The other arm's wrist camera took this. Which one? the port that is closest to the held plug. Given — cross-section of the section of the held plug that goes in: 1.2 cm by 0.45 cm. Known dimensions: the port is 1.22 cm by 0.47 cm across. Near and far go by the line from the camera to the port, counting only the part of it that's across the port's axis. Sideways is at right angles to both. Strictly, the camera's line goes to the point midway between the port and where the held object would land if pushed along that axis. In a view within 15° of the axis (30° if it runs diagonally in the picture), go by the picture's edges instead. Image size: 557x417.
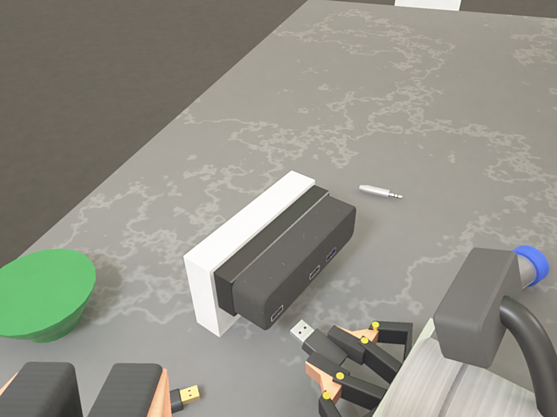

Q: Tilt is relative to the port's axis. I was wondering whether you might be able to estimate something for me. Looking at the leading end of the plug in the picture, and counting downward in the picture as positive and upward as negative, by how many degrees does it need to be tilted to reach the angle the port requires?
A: +10°
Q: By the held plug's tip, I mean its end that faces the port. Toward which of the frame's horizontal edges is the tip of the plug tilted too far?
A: Toward the top edge
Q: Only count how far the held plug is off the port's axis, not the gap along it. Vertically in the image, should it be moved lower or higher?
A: Higher
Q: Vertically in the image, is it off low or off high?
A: Low
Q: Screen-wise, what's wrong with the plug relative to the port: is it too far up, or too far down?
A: It's too far down on the screen.
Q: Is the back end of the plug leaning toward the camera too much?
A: No
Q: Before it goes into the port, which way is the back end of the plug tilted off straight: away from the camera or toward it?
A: The back end is tilted 7° away from the camera.
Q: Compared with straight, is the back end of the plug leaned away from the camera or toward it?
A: Away from the camera
